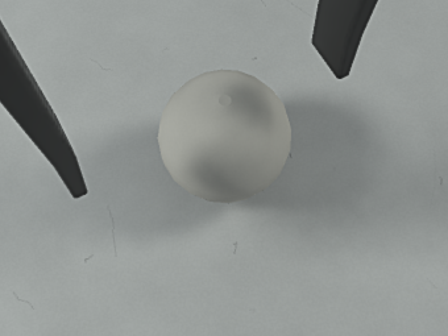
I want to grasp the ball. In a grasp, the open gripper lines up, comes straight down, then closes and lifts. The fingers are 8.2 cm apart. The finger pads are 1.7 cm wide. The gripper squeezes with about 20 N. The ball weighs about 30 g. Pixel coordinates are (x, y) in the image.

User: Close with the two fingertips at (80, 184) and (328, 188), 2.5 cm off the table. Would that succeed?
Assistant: No.
